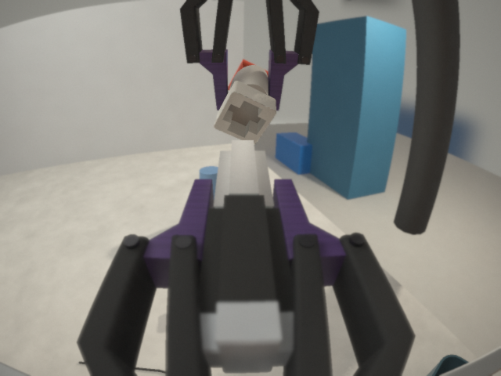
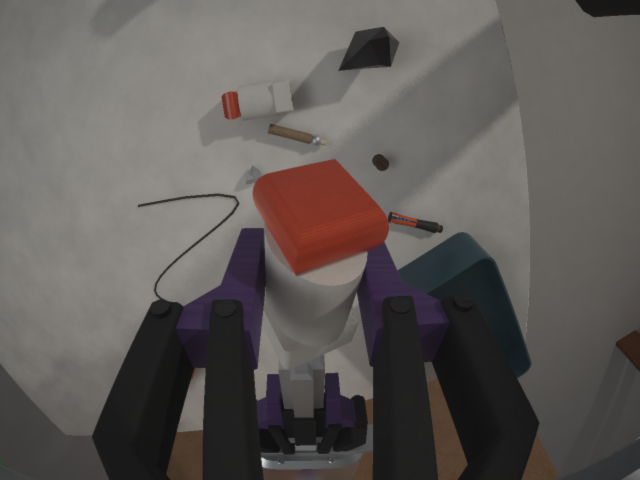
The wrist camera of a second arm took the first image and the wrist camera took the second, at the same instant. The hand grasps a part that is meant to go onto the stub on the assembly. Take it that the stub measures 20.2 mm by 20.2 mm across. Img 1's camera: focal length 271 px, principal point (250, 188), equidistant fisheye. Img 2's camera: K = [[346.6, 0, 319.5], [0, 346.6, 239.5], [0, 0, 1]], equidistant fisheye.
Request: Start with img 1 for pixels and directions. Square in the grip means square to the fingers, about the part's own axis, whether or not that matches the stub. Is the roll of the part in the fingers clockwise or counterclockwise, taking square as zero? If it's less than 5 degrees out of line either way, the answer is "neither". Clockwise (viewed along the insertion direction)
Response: Counterclockwise
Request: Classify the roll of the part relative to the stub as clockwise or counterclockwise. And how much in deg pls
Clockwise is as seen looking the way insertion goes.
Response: 26 degrees counterclockwise
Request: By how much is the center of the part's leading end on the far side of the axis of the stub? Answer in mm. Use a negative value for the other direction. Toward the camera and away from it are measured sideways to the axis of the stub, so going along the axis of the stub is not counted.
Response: -6.7
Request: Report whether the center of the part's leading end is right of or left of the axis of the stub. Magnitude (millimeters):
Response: 1.5 mm right
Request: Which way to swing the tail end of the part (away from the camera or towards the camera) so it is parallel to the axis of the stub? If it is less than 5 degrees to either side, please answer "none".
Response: Away
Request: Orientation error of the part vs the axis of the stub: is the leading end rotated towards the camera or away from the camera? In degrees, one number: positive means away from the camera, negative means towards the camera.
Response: 10
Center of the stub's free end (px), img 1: (242, 157)
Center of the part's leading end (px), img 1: (244, 119)
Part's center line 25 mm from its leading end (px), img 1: (247, 99)
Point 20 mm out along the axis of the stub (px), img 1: (242, 139)
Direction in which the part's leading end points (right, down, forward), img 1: [-0.05, 0.72, -0.69]
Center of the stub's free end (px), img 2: (301, 358)
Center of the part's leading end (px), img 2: (302, 325)
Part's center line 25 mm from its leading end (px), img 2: (308, 284)
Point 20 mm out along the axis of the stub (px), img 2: (300, 329)
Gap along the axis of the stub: 30.9 mm
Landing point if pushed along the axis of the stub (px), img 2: (304, 371)
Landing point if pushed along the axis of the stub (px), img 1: (245, 144)
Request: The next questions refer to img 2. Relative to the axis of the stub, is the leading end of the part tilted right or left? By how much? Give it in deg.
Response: 5 degrees left
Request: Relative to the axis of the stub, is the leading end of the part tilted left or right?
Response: Left
